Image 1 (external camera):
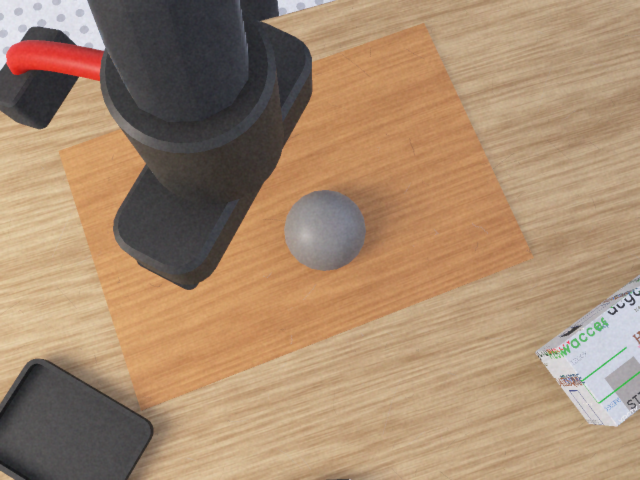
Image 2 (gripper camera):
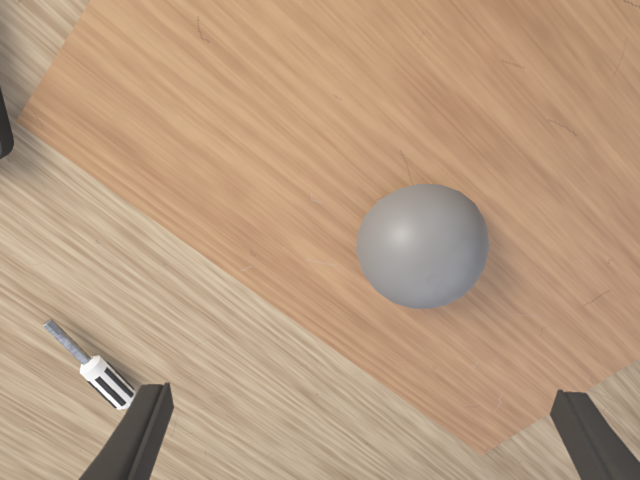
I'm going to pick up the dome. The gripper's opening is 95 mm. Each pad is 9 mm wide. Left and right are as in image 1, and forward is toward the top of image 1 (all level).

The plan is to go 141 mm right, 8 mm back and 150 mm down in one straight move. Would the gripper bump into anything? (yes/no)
no
